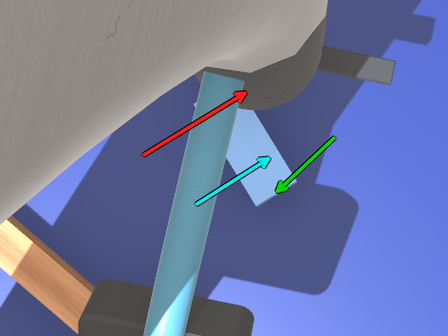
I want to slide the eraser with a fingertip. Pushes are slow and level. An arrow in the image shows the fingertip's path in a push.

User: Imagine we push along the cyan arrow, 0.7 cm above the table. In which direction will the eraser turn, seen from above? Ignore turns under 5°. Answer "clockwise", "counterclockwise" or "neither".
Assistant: counterclockwise
